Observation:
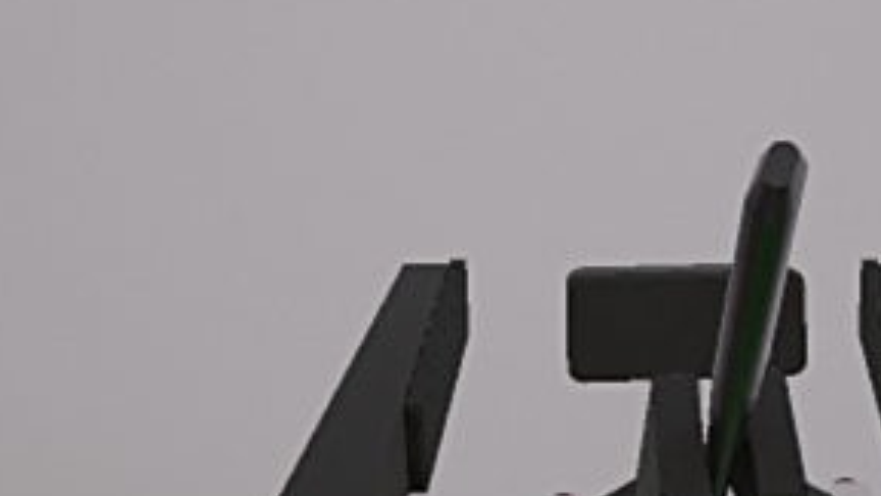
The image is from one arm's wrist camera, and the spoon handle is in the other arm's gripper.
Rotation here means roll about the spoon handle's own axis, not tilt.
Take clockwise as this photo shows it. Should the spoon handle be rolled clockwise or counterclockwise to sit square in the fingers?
Counterclockwise
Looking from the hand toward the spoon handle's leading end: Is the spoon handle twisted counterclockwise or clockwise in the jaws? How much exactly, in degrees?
Counterclockwise, 22.7°
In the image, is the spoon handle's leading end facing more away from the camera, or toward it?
Toward
